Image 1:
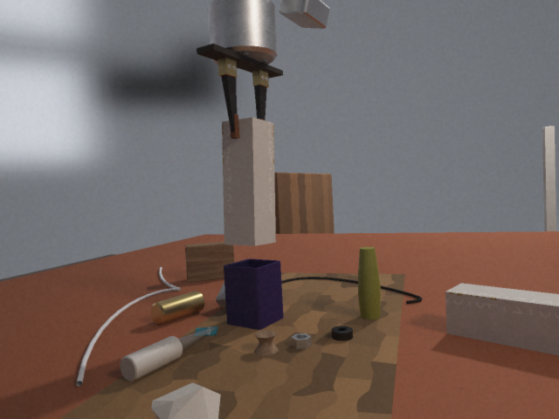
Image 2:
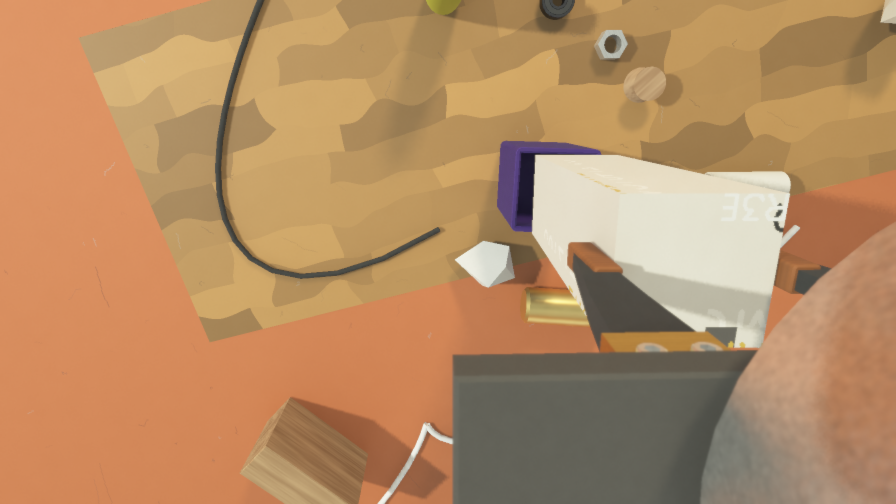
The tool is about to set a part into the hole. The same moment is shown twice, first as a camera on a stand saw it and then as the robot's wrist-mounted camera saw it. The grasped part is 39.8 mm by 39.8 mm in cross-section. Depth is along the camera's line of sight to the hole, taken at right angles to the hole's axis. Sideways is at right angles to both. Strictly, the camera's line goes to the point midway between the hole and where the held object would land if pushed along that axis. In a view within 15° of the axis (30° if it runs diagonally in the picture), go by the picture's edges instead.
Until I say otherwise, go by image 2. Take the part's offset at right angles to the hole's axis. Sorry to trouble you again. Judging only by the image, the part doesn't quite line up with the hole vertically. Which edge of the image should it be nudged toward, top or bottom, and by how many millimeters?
Bottom, 3 mm
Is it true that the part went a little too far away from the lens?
Yes
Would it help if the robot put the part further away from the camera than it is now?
No
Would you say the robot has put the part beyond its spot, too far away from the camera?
Yes
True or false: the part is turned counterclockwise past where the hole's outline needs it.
True
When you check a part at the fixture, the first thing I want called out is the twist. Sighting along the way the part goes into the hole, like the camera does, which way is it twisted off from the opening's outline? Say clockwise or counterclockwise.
counterclockwise
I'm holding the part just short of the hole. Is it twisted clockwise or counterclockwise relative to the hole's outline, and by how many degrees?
Counterclockwise, 2 degrees.
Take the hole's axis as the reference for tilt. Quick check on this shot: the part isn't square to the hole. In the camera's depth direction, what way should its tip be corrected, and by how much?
Toward the camera, 3°
